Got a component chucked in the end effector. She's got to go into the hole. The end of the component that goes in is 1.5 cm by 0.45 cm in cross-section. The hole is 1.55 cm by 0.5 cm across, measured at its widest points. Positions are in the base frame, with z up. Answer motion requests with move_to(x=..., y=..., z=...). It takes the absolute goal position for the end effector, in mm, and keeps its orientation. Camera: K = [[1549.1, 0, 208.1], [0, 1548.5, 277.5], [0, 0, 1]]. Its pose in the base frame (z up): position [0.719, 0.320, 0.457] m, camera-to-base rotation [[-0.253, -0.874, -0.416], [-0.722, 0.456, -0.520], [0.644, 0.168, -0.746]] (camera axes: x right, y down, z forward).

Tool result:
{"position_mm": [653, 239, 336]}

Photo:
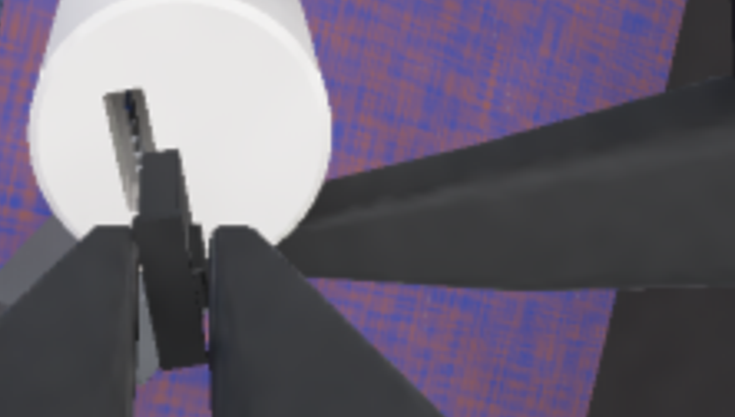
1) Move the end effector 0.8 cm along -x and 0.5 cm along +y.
move_to(x=645, y=244, z=336)
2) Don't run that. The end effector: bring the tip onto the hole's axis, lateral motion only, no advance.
move_to(x=657, y=242, z=334)
